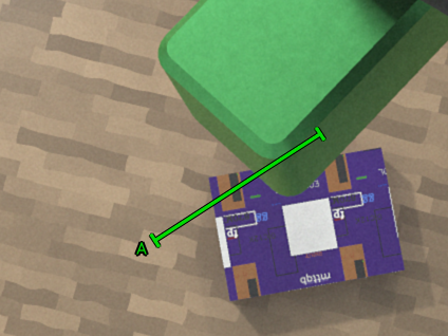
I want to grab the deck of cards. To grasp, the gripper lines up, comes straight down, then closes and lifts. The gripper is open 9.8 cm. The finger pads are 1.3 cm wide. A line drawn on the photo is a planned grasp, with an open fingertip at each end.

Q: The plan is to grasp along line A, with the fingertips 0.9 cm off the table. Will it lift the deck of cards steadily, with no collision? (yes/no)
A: no
